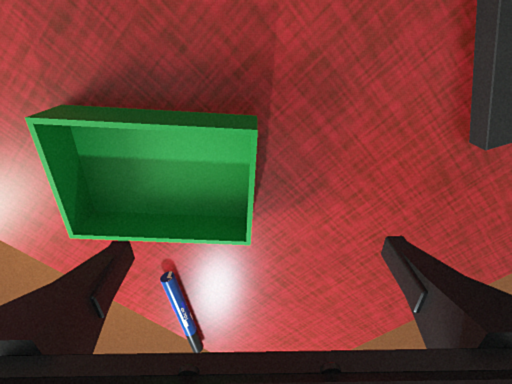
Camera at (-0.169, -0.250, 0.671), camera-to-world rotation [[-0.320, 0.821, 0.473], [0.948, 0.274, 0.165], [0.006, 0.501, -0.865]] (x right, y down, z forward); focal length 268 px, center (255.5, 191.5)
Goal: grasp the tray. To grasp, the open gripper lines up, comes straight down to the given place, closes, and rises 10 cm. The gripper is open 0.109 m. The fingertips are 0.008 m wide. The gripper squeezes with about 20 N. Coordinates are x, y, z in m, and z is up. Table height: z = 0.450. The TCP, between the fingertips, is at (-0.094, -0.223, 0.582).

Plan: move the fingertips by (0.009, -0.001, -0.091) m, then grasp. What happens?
The fingers miss it, and close on air.

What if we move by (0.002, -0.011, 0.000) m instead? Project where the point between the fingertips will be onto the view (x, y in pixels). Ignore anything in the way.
(231, 245)

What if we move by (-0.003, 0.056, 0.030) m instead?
(403, 332)

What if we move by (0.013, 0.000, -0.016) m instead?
(249, 244)

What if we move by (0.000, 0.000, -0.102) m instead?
(256, 157)

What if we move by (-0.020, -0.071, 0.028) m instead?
(31, 202)

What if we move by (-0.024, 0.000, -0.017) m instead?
(274, 183)

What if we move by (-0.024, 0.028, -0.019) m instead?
(330, 197)

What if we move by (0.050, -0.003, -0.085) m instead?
(232, 219)
